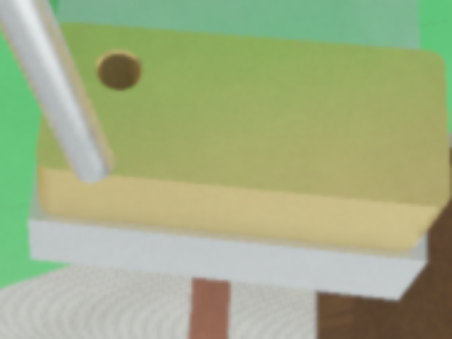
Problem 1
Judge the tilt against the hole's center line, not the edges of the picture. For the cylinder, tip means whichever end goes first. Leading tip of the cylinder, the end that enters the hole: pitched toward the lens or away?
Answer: Away
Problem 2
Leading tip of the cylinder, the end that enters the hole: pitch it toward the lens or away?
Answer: Toward the lens
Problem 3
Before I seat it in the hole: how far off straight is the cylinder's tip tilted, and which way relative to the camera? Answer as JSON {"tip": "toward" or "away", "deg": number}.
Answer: {"tip": "away", "deg": 3}
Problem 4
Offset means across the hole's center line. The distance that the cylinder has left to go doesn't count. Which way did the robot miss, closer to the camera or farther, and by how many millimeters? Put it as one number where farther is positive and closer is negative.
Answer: -21 mm
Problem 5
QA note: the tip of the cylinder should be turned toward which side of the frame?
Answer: Left
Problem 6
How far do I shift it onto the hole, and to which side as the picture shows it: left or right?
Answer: 4 mm to the right
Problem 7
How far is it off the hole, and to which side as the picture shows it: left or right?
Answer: 4 mm to the left
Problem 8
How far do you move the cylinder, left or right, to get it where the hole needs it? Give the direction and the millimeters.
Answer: 4 mm right
